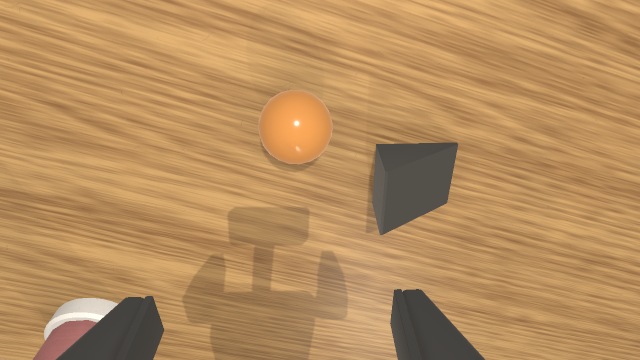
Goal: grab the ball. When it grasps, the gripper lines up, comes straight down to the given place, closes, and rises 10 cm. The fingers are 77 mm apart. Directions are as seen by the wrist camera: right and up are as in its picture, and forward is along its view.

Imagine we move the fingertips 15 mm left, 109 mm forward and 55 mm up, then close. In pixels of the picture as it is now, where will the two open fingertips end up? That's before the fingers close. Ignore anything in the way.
[209, 161] and [334, 158]

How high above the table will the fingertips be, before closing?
52 mm

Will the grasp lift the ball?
No.

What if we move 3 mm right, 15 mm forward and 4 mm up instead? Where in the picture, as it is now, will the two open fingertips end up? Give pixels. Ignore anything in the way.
[184, 287] and [392, 281]

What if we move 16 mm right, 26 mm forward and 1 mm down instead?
[227, 292] and [421, 287]

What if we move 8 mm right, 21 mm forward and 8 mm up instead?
[203, 274] and [403, 269]

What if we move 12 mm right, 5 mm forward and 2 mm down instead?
[200, 312] and [424, 306]

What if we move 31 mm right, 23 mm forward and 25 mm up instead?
[263, 229] and [460, 224]
